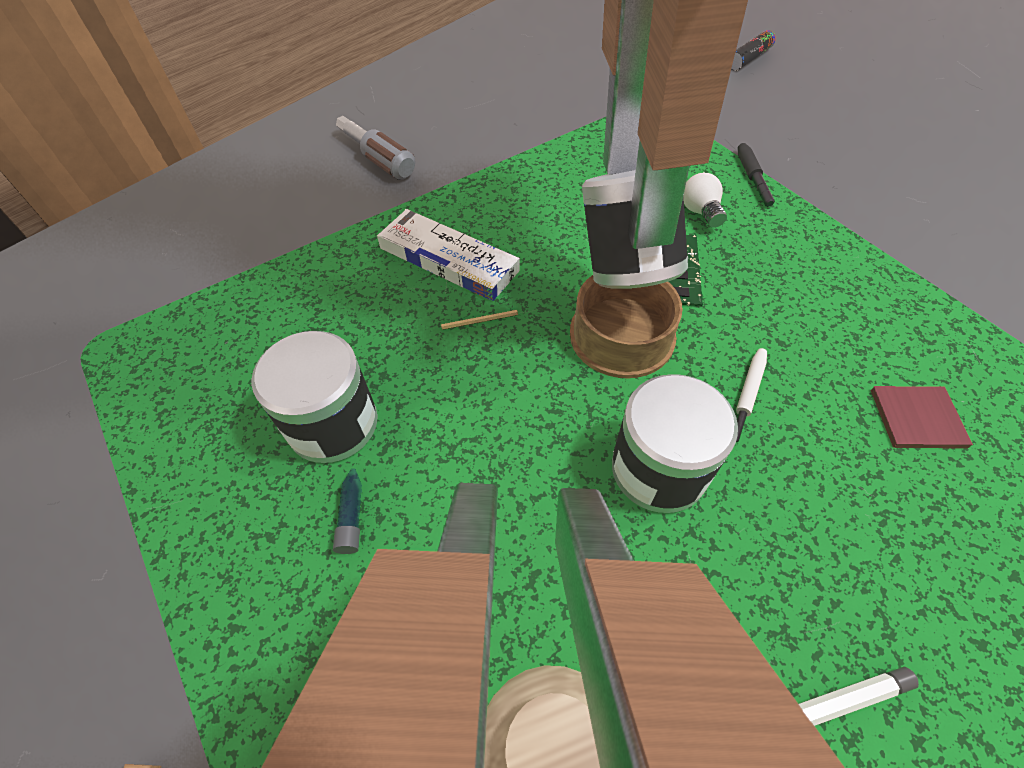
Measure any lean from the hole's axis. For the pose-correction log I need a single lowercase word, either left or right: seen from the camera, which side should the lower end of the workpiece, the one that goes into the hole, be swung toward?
left
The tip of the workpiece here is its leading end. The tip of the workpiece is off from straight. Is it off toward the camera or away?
toward
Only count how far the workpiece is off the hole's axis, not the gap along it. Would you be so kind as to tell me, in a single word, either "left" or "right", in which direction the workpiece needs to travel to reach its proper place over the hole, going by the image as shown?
left
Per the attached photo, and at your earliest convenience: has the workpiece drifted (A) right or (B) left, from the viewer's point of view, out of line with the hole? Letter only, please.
A
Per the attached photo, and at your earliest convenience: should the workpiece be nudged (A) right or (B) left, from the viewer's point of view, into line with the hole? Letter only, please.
B
